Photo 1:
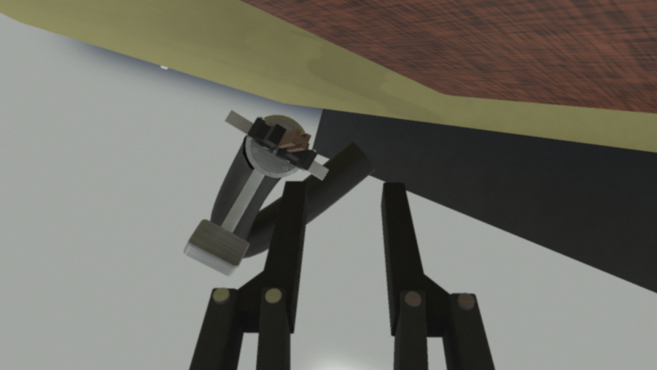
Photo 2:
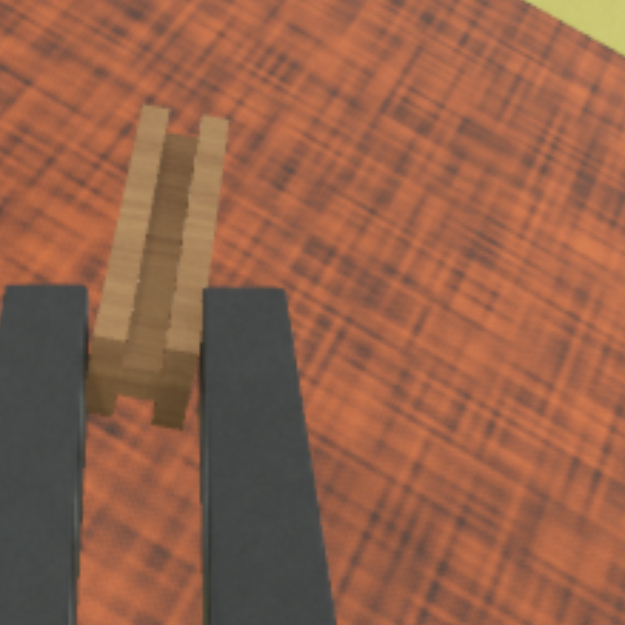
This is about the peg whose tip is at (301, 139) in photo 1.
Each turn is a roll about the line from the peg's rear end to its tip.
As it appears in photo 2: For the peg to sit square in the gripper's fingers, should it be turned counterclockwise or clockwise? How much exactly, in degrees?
Counterclockwise, 7°
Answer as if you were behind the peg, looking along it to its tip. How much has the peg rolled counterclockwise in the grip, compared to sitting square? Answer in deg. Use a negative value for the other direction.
-7
